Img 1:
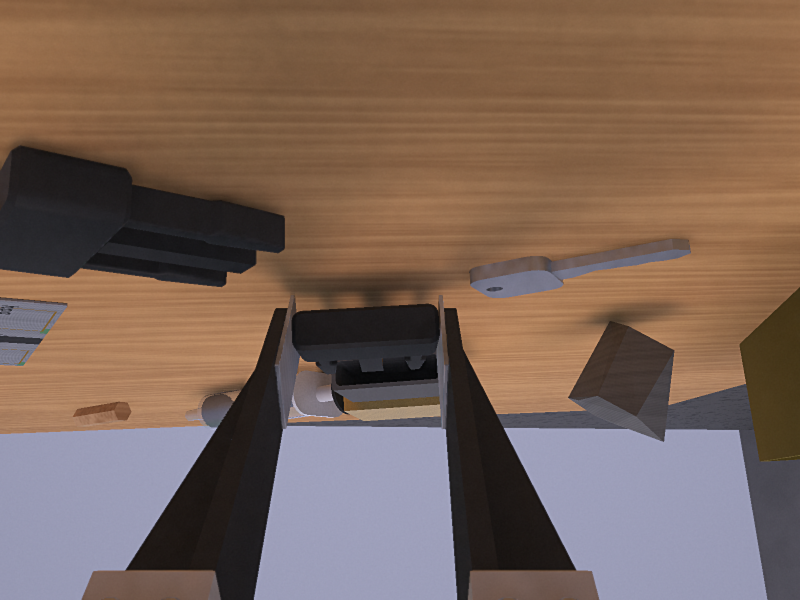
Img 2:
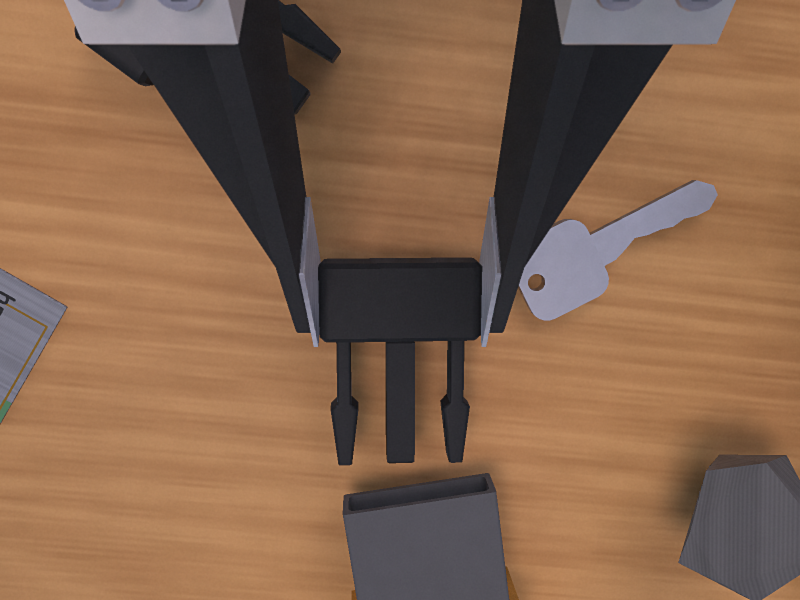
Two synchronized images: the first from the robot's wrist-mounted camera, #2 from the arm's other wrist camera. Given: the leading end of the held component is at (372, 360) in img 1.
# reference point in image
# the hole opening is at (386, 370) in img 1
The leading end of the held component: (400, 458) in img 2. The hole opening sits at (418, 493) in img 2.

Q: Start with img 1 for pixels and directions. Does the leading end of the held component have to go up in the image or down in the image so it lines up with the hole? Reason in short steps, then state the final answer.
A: Leading end at (372, 360), hole at (386, 370)
Gap along the axis ≈ 8.2 mm
Pushed straight in, it lands at (377, 365)
Its miss has a component of 5.0 px up in the image
Scale that way ≈ 3.31 px/mm
Offset = 5.0 / 3.31 = 1.5 mm
=> down
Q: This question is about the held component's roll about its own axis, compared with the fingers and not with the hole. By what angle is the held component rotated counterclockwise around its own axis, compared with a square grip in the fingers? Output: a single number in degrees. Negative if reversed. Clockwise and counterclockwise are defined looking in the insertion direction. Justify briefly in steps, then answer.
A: Across its leading end, its midline runs from (325, 363) to (419, 357)
Square in the fingers, that would run from (325, 360) to (419, 360)
So it's rolled about 3° counterclockwise
=> 3
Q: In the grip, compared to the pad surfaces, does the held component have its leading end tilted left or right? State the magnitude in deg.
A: 0°
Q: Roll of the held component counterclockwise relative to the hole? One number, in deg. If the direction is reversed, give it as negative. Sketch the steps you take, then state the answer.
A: Across its leading end, its midline runs from (325, 363) to (419, 357)
Matched to the hole, that would run from (325, 362) to (419, 358)
So it's rolled about 0°
=> 0
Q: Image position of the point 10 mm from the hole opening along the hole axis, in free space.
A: (381, 364)
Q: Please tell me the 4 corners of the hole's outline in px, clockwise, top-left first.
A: (335, 361), (438, 353), (439, 378), (335, 386)
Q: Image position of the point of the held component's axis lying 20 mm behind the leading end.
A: (369, 346)
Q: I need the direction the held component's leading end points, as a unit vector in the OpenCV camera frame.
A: [0.00, 0.26, 0.97]
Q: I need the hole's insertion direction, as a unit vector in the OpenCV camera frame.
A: [0.14, 0.25, 0.96]
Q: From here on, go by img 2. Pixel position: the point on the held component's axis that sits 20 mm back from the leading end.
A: (400, 371)
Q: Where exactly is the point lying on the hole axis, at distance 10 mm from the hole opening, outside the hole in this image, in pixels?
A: (412, 451)
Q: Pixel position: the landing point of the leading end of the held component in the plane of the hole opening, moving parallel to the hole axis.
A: (404, 491)
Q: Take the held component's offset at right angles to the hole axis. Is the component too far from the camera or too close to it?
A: Too far from the camera, by 1.7 mm.
